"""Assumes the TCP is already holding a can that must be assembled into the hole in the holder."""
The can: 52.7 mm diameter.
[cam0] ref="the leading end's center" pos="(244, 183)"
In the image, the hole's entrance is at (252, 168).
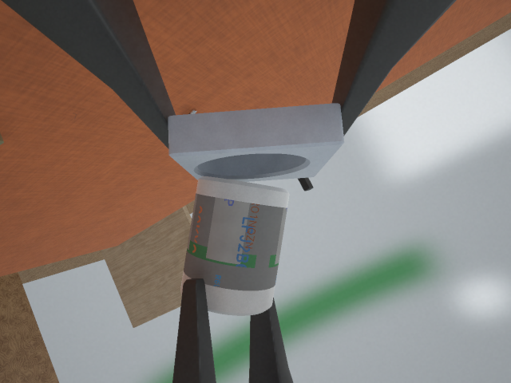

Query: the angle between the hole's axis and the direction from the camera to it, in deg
78°

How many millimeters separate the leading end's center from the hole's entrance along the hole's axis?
6.6 mm

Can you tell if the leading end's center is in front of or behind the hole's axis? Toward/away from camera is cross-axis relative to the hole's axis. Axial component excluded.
behind

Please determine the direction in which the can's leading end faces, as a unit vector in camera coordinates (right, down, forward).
[0.16, -0.99, 0.01]

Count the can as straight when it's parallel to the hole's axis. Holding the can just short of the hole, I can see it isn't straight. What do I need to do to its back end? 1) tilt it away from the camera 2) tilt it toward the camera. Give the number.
2

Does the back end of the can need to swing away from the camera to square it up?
No

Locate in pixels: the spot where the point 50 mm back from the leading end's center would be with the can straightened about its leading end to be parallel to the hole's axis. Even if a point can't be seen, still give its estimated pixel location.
(250, 272)

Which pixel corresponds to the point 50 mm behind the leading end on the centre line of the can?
(230, 269)

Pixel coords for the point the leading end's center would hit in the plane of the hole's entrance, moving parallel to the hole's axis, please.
(243, 171)

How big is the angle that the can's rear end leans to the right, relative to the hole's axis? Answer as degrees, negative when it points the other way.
-13

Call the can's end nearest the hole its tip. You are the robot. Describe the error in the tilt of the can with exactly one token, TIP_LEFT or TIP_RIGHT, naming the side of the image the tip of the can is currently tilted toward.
TIP_RIGHT
